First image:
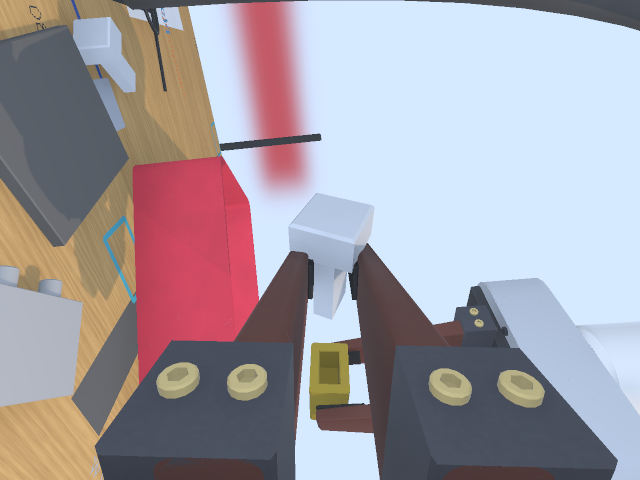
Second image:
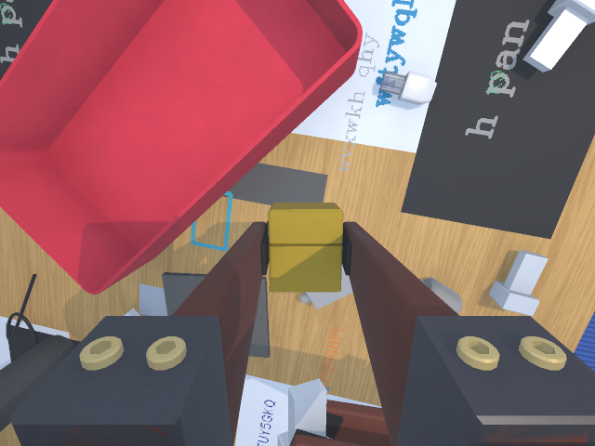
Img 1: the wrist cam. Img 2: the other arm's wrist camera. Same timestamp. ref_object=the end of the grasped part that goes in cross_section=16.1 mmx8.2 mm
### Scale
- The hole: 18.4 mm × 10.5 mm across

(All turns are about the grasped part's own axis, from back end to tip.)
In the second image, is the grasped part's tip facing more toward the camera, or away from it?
toward

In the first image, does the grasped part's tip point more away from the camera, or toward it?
away

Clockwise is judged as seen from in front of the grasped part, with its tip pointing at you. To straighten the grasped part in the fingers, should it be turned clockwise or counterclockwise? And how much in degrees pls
clockwise, 22 degrees
